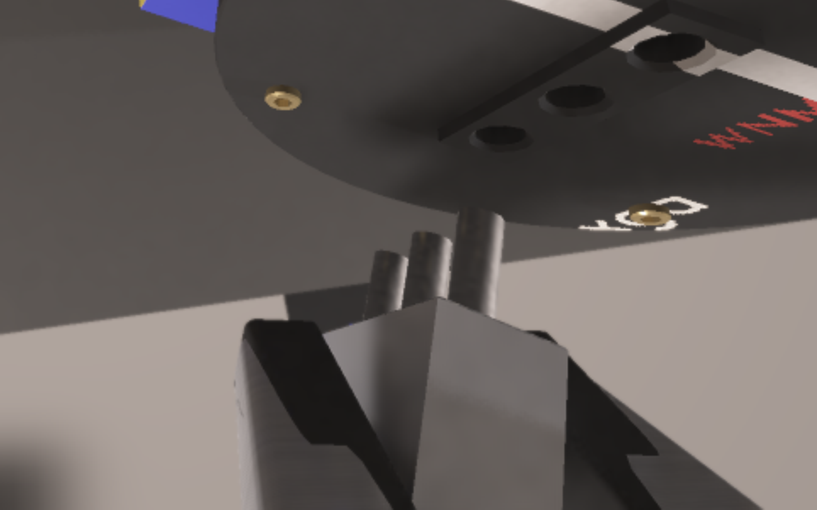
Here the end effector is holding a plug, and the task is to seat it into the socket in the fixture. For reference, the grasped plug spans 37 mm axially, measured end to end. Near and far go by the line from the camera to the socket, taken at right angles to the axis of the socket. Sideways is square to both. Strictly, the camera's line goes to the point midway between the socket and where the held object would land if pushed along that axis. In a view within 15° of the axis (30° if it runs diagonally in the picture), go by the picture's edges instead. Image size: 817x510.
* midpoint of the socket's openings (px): (575,101)
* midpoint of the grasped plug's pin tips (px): (431,239)
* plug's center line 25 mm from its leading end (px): (403,444)
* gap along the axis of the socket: 0.0108 m
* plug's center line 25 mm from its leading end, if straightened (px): (447,456)
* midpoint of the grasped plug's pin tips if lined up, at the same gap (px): (594,190)

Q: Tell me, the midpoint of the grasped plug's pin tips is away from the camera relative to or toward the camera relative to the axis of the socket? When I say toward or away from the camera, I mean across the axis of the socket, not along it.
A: away

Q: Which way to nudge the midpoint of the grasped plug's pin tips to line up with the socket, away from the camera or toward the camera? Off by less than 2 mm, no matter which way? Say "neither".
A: toward

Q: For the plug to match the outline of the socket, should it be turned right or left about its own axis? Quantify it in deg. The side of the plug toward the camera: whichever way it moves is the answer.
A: right, 9 degrees

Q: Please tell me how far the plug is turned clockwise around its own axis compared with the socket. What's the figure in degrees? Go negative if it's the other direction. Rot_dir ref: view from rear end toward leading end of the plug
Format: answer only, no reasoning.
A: -9

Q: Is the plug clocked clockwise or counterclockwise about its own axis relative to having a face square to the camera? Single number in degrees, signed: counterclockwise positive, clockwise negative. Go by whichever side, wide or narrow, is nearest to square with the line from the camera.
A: -23

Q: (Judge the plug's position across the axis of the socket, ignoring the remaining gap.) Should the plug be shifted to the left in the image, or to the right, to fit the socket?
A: It should be shifted to the right.

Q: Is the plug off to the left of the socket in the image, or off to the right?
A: It's off to the left.

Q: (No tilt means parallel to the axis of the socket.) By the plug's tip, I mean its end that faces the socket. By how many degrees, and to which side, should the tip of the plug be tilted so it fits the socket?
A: 10° to the left
